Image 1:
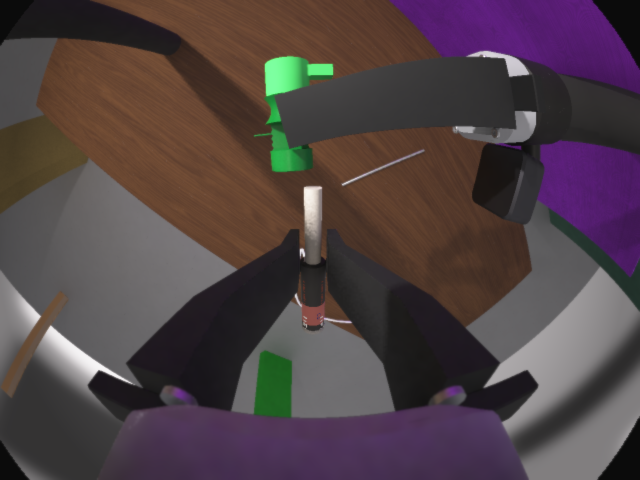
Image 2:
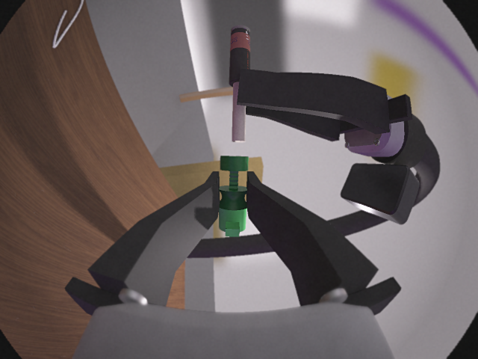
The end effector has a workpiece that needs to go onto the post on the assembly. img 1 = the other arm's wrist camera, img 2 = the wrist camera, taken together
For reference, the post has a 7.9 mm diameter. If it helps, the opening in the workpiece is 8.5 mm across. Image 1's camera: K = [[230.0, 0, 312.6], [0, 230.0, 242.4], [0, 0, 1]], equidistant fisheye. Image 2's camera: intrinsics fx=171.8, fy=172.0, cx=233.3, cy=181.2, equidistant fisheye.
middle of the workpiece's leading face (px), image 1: (292, 169)
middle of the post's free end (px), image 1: (313, 187)
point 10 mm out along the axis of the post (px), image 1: (313, 165)
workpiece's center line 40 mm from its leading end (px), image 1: (287, 79)
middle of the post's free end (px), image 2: (238, 141)
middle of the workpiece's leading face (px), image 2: (234, 156)
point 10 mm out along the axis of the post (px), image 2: (238, 158)
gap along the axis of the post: 8.1 mm
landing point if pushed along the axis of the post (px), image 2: (234, 143)
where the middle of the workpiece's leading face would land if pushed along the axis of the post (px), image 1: (293, 187)
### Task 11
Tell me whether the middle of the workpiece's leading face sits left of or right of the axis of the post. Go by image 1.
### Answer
left
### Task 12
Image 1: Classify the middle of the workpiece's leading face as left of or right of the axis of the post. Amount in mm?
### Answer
left, 8.7 mm
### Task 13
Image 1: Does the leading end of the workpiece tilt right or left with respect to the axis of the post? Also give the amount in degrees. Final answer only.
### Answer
right, 3°
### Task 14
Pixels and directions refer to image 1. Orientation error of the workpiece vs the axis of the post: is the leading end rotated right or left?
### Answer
right
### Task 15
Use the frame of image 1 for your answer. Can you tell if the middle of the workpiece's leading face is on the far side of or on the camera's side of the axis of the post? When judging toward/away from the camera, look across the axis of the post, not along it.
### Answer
far side
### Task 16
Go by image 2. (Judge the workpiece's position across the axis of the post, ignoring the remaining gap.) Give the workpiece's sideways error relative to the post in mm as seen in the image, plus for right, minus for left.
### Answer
-2.3 mm
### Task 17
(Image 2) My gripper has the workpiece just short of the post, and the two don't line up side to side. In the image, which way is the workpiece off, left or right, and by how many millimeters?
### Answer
Left, 2.3 mm
